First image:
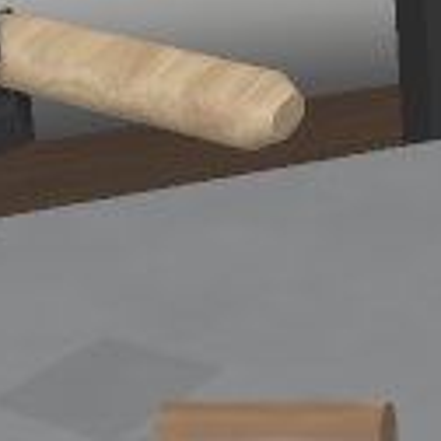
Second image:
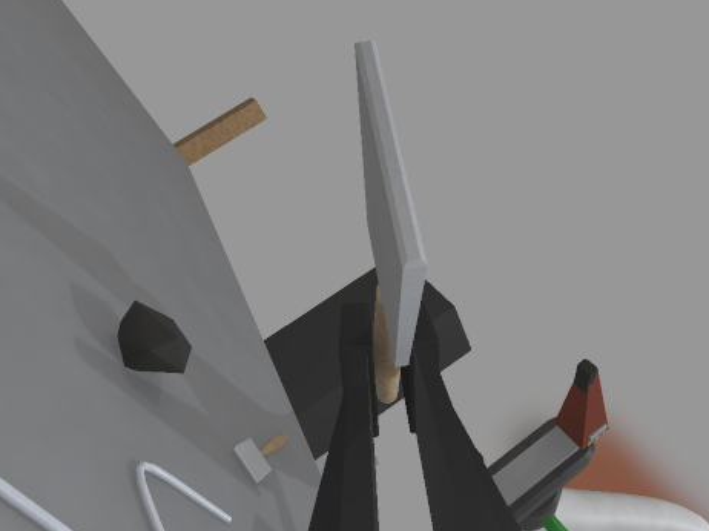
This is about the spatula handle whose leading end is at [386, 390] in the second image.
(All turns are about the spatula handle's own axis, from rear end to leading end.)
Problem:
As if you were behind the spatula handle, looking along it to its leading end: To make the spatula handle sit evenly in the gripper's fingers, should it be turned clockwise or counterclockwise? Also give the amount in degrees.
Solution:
clockwise, 6°
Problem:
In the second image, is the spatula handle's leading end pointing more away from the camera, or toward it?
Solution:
away
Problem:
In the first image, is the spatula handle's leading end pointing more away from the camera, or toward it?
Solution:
toward
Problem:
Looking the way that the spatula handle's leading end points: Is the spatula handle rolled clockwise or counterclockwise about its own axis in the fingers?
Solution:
counterclockwise
